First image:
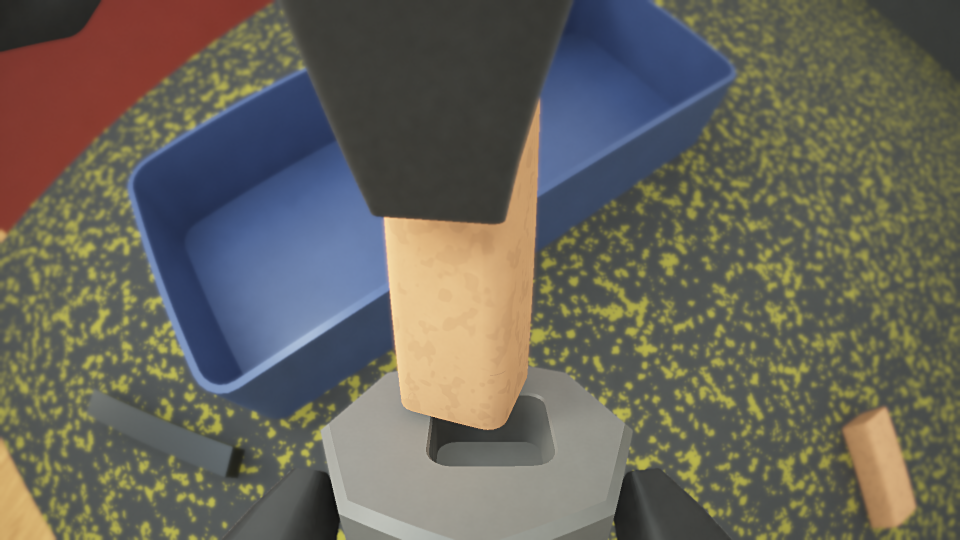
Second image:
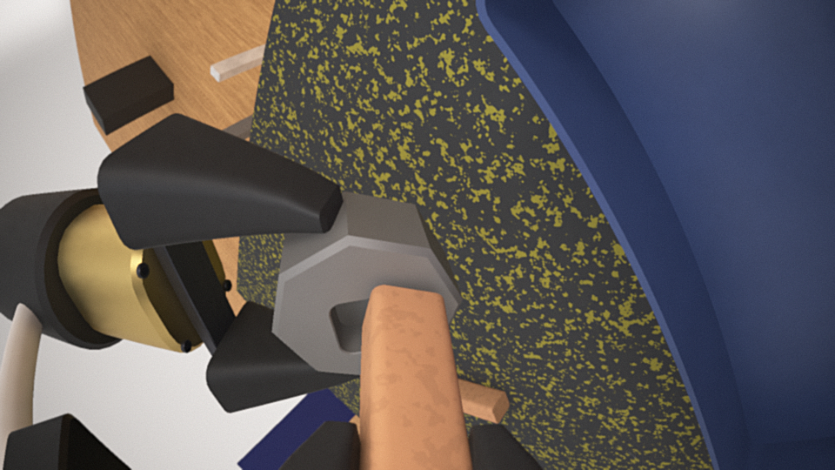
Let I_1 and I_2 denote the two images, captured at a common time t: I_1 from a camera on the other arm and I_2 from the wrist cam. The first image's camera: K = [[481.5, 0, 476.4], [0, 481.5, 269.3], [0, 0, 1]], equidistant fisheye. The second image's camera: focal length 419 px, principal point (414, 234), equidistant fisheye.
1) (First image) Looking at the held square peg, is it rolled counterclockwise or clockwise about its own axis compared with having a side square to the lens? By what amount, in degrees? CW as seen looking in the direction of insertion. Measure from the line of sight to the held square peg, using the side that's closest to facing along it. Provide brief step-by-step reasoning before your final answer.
Across its tip, its midline runs from (421, 378) to (514, 399)
Square to the camera, that would run from (416, 389) to (516, 387)
So it's rolled about 22° clockwise
=> Clockwise, 22°
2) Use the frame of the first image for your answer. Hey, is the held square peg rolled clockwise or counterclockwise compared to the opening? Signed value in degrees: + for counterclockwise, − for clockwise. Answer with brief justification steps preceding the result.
Across its tip, its midline runs from (421, 378) to (514, 399)
Matched to the opening, that would run from (416, 388) to (516, 388)
So it's rolled about 20° clockwise
=> -20
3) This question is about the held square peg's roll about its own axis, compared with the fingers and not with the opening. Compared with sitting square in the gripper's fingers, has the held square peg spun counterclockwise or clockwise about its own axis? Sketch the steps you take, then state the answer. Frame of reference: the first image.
Across its tip, its midline runs from (421, 378) to (514, 399)
Square in the fingers, that would run from (417, 385) to (516, 391)
So it's rolled about 14° clockwise
=> Clockwise
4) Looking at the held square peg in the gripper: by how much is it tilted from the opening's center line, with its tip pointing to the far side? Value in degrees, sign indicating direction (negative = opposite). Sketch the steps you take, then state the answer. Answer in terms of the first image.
If it were straight, the held square peg would be seen about 57° from end-on
It's seen about 51° from end-on
Its tail end leans 57 - 51 = 6° to the near side, so its tip points to the far side
=> 6
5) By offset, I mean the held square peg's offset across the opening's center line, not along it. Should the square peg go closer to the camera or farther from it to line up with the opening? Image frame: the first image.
Closer
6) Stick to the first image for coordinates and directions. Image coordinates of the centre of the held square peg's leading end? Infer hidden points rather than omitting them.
(466, 389)
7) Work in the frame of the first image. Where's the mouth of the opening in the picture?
(491, 425)
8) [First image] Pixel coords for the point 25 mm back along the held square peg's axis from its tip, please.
(464, 261)
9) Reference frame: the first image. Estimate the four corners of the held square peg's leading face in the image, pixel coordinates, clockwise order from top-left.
(440, 352), (527, 370), (498, 433), (398, 407)
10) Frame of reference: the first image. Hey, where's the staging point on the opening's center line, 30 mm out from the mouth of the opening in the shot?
(493, 251)
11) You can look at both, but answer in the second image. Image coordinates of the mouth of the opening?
(370, 326)
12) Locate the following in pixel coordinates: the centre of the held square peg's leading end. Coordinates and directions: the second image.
(402, 314)
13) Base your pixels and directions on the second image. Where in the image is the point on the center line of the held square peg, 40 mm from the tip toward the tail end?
(411, 452)
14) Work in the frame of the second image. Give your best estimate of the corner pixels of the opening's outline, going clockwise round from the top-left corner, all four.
(327, 306), (402, 293), (410, 343), (342, 355)
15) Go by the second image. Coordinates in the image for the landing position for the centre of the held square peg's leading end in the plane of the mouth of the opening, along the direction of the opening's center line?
(401, 310)
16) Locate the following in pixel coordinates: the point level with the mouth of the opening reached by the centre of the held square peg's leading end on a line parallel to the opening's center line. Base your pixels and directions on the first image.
(466, 396)
